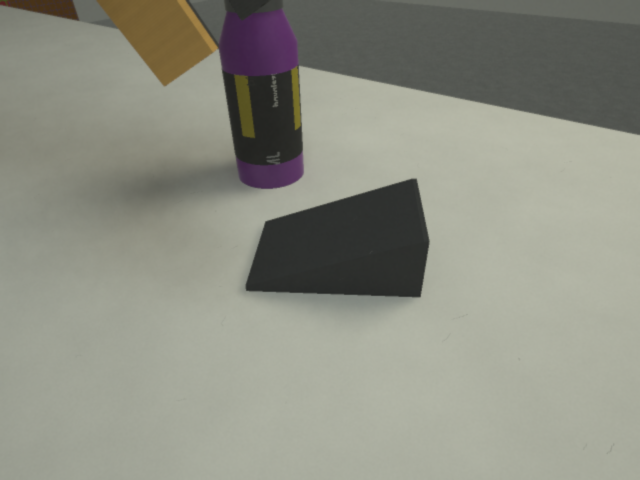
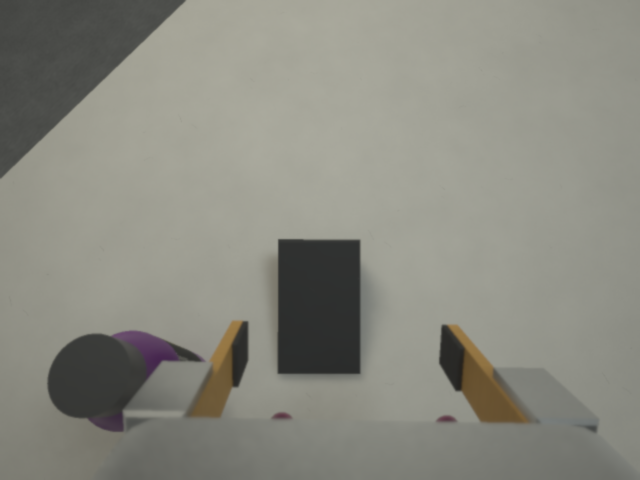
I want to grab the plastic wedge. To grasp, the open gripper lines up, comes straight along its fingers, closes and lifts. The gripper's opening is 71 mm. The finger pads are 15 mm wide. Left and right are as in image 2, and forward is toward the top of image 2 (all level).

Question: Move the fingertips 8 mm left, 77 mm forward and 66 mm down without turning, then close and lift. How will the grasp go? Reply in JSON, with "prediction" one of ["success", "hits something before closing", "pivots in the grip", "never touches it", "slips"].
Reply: {"prediction": "never touches it"}
